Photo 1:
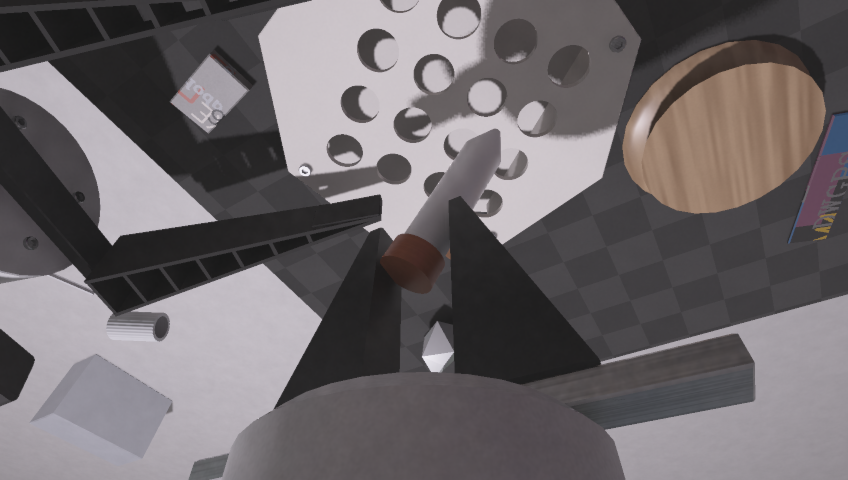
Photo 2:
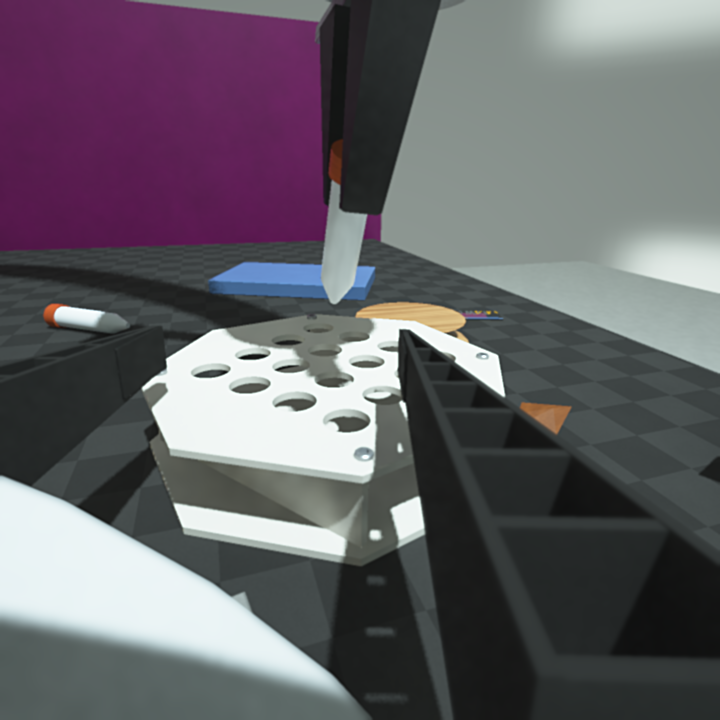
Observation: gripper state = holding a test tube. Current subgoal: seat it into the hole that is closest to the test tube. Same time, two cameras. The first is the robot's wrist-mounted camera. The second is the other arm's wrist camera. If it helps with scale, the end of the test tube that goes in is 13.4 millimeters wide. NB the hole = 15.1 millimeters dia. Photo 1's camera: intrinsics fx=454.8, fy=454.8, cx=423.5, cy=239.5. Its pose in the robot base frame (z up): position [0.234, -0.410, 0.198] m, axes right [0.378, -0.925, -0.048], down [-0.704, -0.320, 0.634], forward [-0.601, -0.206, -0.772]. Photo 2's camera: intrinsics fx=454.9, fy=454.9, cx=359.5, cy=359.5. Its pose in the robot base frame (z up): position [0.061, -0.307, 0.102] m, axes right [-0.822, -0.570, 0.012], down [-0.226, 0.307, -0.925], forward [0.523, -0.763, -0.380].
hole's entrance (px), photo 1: [486, 97]
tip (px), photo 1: [496, 132]
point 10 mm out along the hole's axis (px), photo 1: [488, 108]
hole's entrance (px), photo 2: [325, 350]
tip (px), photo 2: [334, 301]
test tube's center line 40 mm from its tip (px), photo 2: [346, 218]
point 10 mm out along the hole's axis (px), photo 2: [324, 328]
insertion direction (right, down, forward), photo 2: [-0.01, 0.92, 0.38]
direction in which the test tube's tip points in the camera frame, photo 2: [-0.15, 0.63, 0.76]
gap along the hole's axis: 21 mm
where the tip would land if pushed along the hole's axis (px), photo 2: [334, 348]
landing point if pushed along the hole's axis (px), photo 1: [491, 107]
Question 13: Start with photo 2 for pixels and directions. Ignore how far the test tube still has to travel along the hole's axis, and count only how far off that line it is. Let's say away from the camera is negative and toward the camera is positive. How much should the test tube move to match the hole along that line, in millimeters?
+1 mm
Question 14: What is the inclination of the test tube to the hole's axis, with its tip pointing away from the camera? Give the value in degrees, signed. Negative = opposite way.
29
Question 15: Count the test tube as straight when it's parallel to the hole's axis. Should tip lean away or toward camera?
toward
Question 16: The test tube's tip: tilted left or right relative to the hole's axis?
left
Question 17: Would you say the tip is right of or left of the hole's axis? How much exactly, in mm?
right, 4 mm
